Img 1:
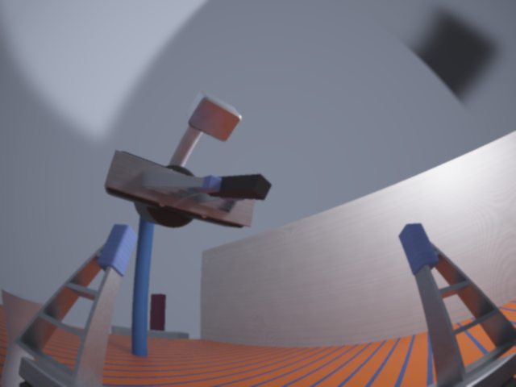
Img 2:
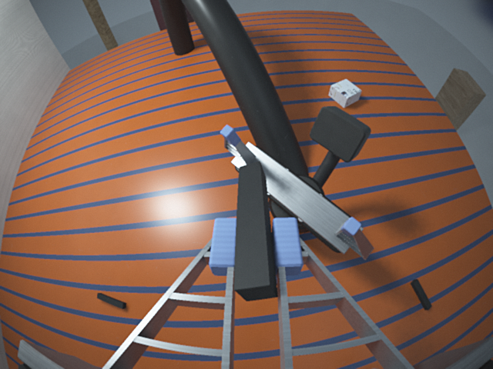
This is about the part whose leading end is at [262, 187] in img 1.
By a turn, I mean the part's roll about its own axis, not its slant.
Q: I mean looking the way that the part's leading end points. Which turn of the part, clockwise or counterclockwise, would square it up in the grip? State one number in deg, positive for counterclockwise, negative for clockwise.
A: -17
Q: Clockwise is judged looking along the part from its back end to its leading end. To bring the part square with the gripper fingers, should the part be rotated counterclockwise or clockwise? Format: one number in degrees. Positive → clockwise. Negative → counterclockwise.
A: +17
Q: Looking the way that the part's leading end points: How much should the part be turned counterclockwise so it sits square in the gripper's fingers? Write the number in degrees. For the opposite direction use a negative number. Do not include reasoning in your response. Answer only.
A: -17
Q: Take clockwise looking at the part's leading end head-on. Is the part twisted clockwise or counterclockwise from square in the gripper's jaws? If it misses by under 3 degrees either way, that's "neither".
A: Clockwise
